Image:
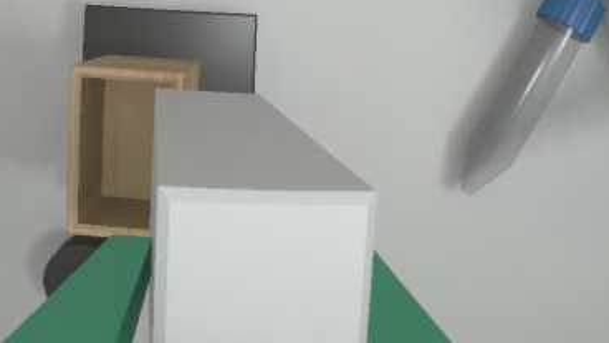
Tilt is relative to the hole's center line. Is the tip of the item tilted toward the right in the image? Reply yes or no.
no
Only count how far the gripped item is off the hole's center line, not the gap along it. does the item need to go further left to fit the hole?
yes
